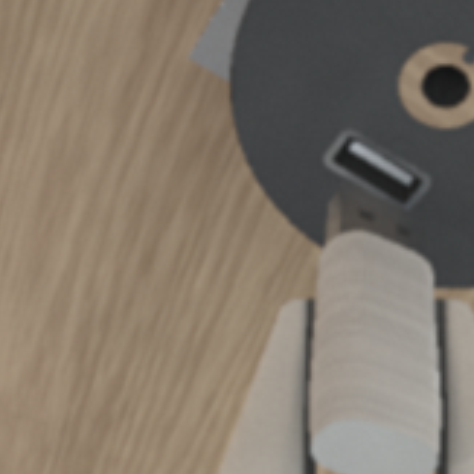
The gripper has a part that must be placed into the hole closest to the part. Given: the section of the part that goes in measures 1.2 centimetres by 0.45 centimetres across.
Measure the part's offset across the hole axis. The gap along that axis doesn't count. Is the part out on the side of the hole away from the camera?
Yes
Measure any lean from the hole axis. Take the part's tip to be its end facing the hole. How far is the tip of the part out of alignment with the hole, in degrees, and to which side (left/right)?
2.9 degrees, left
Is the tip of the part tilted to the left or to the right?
The tip is tilted to the left.
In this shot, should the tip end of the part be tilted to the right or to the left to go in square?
It should be tilted to the right.
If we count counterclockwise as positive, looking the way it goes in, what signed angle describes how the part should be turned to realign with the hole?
-5.6°
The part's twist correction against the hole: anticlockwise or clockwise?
The twist correction is clockwise.
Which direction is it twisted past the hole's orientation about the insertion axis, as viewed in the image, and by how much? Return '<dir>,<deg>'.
counterclockwise,5.6
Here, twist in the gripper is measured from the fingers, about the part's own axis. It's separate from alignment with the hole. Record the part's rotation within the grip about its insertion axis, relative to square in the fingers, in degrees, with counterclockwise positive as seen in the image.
-28.4°
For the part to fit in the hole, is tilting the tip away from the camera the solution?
Yes
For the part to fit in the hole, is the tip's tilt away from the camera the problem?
No
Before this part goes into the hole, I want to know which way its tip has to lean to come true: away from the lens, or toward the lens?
Away from the lens
